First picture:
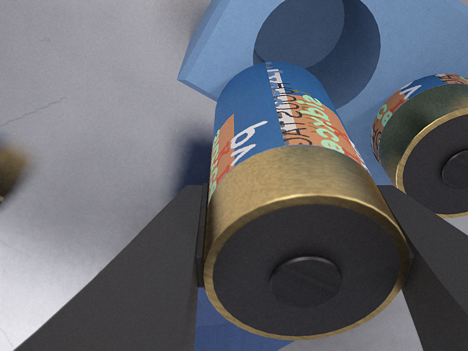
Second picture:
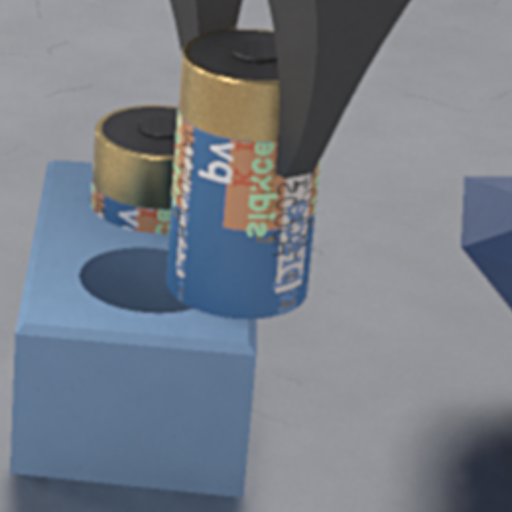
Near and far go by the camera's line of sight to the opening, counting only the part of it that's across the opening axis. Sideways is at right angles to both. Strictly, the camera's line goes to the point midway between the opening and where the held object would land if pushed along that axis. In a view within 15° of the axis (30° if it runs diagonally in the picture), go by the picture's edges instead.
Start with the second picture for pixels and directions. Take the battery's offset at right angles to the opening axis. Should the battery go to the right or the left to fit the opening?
It should go to the left.
